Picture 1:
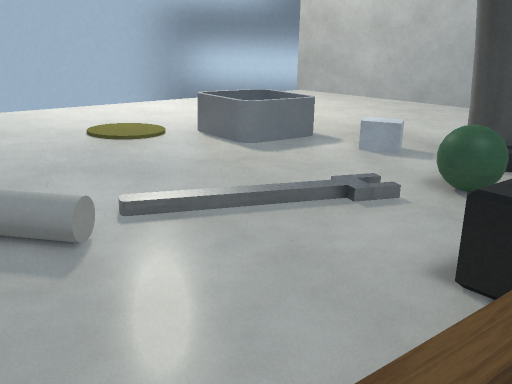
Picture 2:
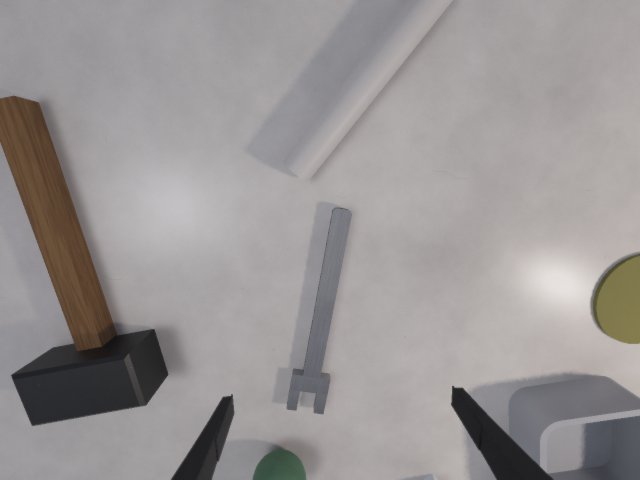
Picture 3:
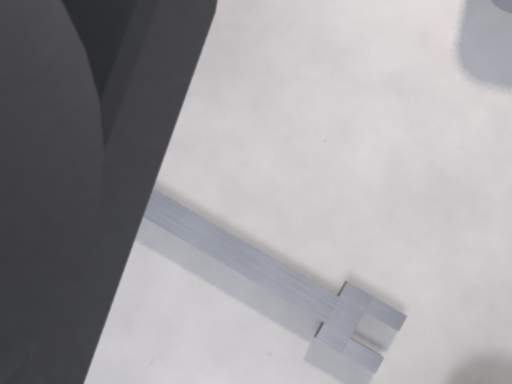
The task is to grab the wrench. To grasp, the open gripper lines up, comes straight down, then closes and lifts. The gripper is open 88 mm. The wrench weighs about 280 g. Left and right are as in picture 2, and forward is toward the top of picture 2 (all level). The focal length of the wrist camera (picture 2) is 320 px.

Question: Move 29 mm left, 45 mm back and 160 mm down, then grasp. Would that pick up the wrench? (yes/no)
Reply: yes
